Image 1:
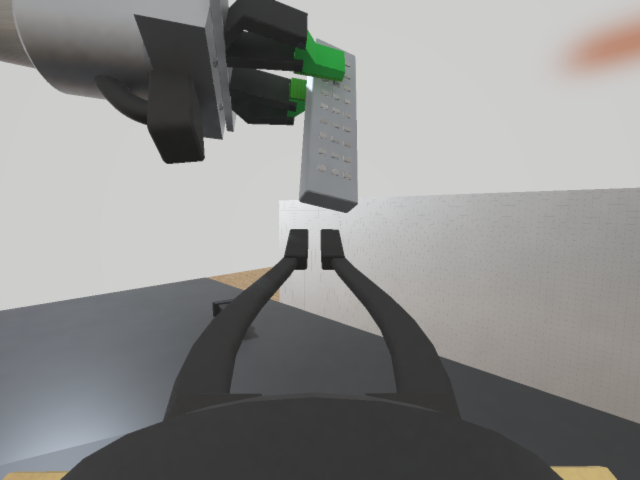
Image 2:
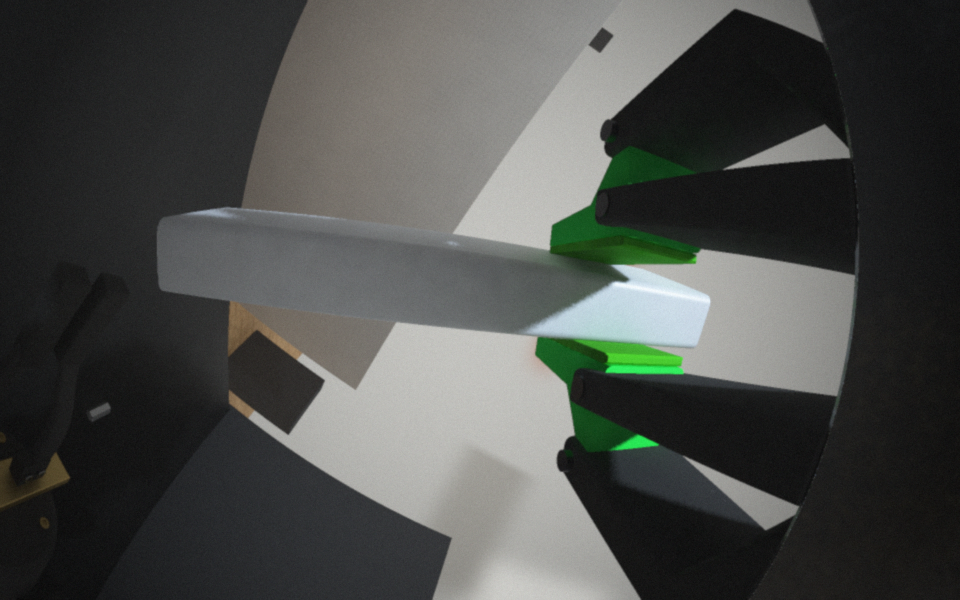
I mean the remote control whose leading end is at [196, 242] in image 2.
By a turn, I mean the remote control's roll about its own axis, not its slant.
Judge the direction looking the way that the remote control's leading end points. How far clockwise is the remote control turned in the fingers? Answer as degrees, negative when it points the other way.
-12
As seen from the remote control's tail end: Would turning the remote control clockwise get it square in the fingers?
Yes
